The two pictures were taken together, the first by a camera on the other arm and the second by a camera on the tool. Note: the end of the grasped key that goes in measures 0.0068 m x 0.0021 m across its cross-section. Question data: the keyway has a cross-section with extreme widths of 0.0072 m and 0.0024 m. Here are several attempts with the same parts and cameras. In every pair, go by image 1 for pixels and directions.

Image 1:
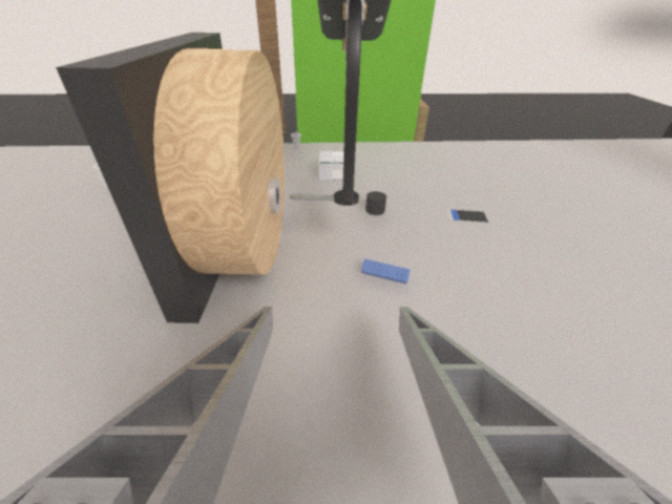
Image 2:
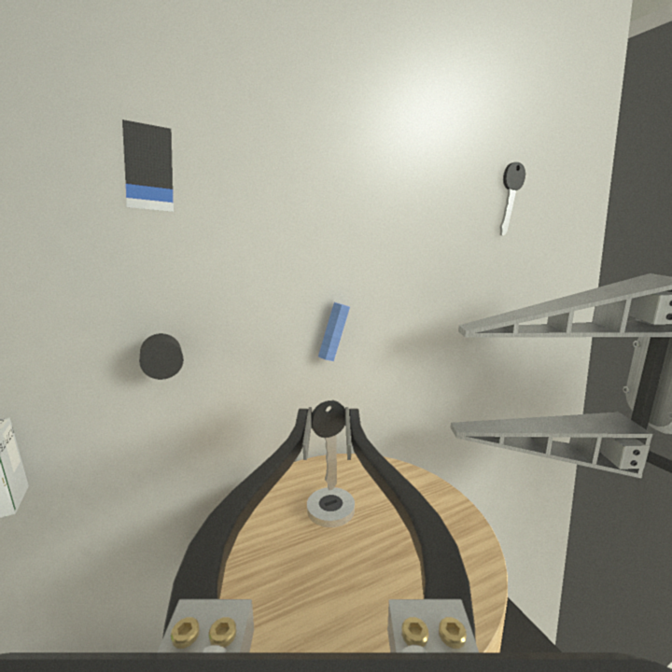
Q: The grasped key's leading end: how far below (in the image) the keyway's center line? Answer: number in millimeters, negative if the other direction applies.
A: 0
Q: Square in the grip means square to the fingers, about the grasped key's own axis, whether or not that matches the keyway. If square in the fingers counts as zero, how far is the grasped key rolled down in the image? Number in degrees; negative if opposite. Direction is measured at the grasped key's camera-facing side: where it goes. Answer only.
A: 25
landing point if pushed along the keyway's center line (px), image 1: (277, 196)
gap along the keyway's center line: 9 mm

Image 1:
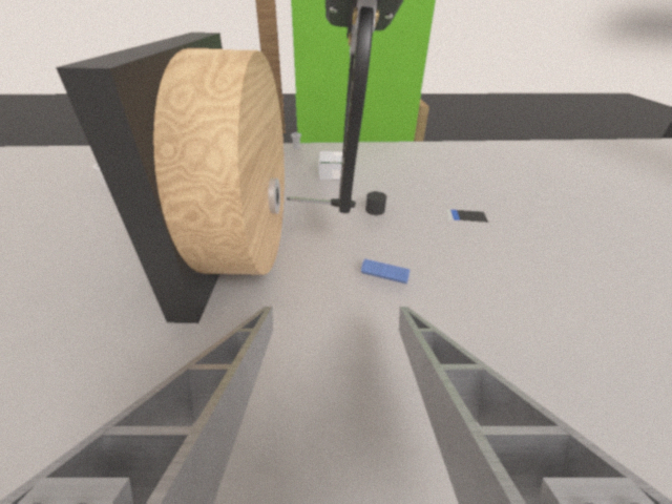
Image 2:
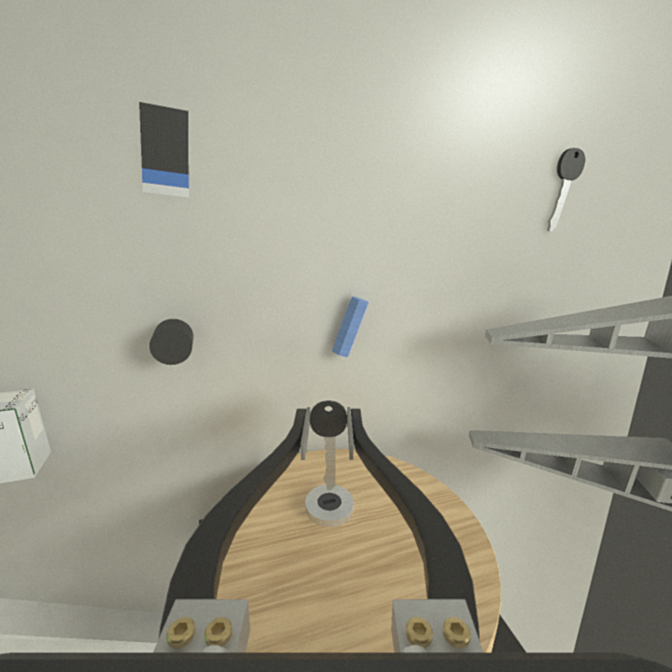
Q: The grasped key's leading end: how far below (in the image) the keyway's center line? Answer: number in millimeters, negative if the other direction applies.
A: 2
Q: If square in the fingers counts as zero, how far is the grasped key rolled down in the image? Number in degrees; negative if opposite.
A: 0
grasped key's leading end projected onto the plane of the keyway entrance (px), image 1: (277, 198)
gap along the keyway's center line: 6 mm

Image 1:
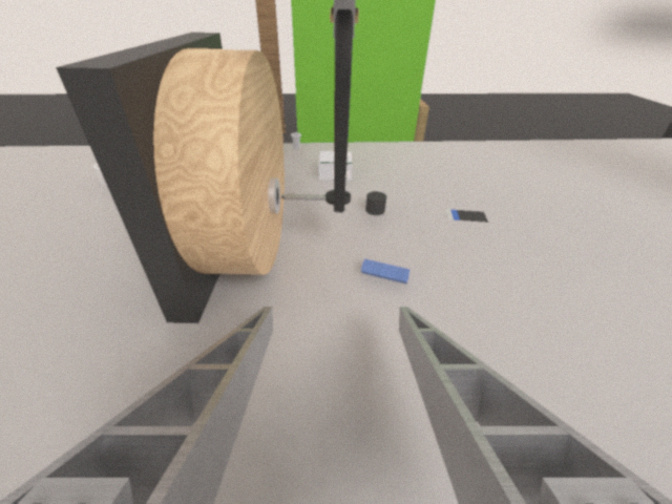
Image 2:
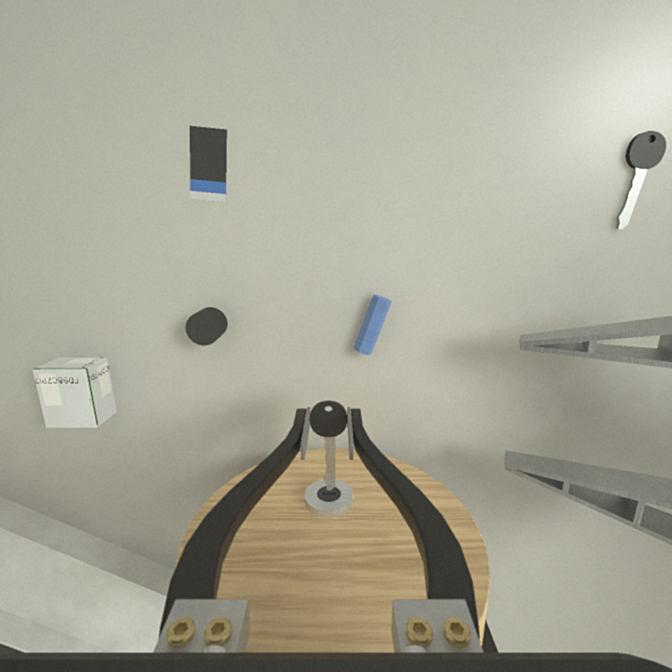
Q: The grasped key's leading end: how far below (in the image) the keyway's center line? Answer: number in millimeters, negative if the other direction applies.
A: 0
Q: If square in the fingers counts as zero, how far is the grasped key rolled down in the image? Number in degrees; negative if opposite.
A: 0
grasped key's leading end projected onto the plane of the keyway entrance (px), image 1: (277, 196)
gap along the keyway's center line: 3 mm
